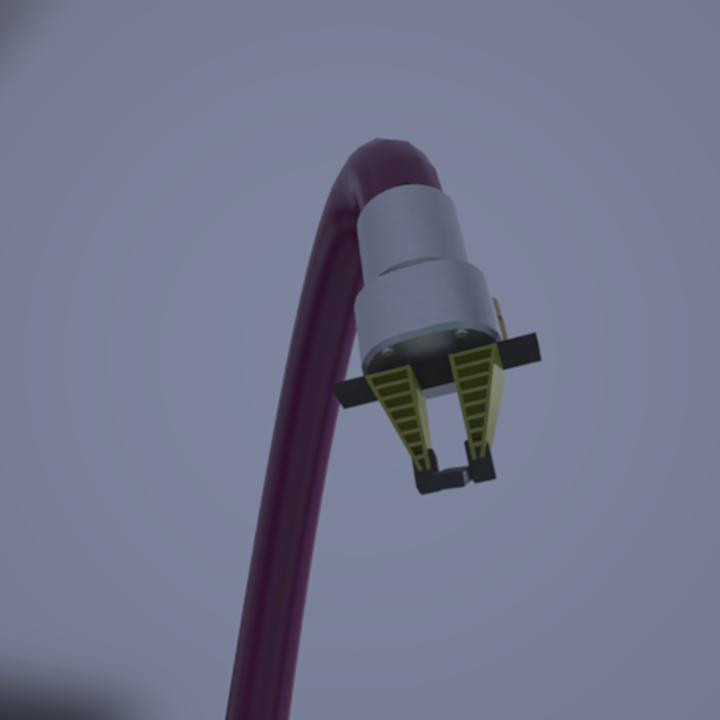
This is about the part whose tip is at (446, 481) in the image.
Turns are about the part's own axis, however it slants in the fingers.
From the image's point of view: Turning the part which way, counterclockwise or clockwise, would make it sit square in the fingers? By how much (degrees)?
Counterclockwise, 5°
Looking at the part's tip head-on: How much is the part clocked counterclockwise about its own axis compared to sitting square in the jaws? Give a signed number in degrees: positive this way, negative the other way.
-5
